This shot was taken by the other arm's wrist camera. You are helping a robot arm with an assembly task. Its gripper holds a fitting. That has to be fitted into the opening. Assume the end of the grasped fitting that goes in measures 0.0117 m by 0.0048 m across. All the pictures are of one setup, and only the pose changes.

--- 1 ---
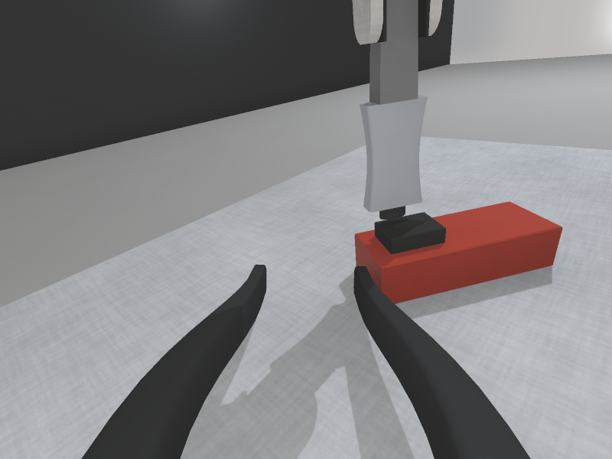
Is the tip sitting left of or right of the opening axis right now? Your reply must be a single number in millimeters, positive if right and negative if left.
-7

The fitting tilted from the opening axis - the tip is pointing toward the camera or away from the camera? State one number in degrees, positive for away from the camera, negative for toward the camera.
0

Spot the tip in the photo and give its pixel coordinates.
(392, 216)

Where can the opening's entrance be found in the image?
(408, 224)

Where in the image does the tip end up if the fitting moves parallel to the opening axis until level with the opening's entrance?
(392, 221)

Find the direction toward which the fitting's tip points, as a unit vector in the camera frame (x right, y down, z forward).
[0.11, 0.88, 0.46]

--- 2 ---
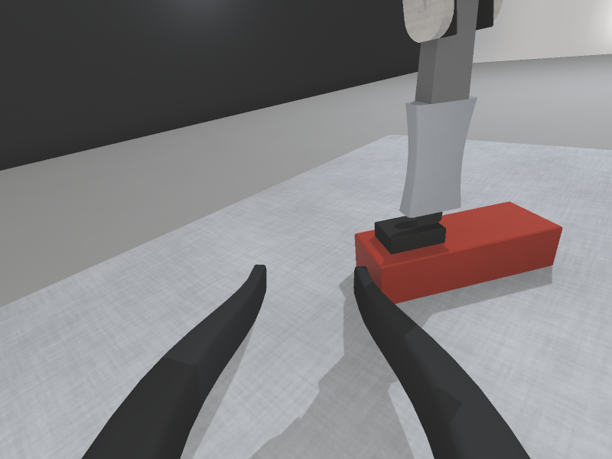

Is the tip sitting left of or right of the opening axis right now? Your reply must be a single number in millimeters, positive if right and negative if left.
8

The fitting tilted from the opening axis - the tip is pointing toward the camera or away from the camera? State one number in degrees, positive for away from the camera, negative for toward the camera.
0

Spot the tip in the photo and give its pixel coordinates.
(428, 221)

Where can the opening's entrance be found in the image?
(408, 224)

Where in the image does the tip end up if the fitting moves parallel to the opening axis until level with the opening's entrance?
(428, 225)

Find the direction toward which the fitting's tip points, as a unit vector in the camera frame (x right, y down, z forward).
[0.08, 0.88, 0.47]
